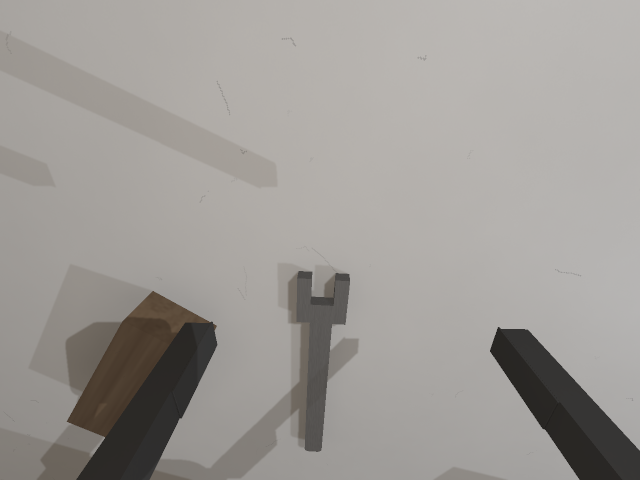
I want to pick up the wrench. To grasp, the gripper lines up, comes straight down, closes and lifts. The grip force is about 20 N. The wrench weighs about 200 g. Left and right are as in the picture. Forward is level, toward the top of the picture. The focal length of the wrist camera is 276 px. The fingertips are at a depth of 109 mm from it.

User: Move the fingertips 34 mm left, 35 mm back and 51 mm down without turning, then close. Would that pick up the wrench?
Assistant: No.
